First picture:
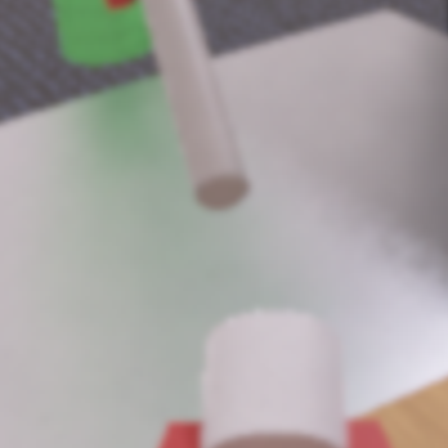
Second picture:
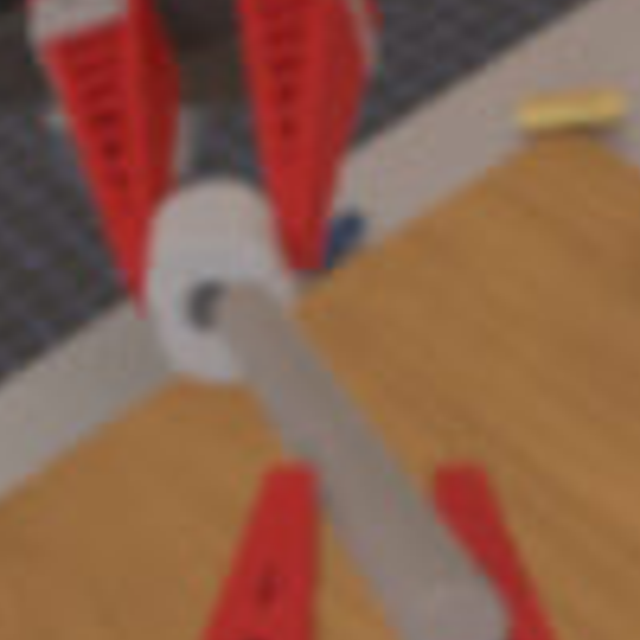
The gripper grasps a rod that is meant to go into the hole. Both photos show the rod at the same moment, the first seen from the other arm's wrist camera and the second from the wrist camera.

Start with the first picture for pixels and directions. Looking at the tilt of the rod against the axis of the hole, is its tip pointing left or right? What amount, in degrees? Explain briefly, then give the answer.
Tip at [223, 193]
30 mm back along its center line: [181, 52]
If it were straight, that would be at [228, 62]
The difference has a component of 46.4 px left
At about 6.34 px/mm, that's 46.4 / 6.34 = 7.3 mm
Its rear end leans asin(7.3 / 30) = 14° that way, so its tip points right
Final answer: 14° right
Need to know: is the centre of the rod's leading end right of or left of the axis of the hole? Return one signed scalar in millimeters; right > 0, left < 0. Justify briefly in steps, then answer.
Tip at [223, 193], hole at [279, 356]
Gap along the axis ≈ 21.7 mm
Pushed straight in, it lands at [219, 313]
Its miss has a component of 60.5 px left
Scale that way ≈ 7.75 px/mm
Offset = 60.5 / 7.75 = 7.8 mm
Final answer: -7.8
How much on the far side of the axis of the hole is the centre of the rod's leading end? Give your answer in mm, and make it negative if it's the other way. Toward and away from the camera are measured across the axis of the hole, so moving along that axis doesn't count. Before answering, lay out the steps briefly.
The first picture: tip at [223, 193], hole at [279, 356]
The second picture: tip at [245, 311], hole at [212, 307]
Let g be the gap along the axis, d the offset away from the first picture's camera, and s the offset to the right in the first picture
s ≈ -7.8 mm
In the first picture it looks 22.8 mm out along the axis: 0.8 g - 0.6 d - 0.02 s = 22.8
In the second picture it looks 0.3 mm out along the axis: 0.47 g + 0.82 d + 0.33 s = 0.3
Solving: g = 21.6 mm, d = -8.9 mm
Final answer: -8.9
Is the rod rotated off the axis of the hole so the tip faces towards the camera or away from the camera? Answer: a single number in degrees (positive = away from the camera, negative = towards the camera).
6
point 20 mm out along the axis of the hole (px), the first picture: [278, 246]
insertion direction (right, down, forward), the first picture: [0.00, 0.77, -0.64]
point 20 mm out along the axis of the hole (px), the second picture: [209, 384]
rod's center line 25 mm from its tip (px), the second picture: [293, 385]
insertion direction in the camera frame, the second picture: [-0.08, -0.48, 0.88]
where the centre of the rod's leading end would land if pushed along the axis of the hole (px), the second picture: [245, 232]
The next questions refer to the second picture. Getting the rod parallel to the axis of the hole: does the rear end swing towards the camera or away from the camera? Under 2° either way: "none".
away
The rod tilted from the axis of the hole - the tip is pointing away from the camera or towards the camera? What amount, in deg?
10° away
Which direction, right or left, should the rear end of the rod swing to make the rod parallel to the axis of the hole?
left
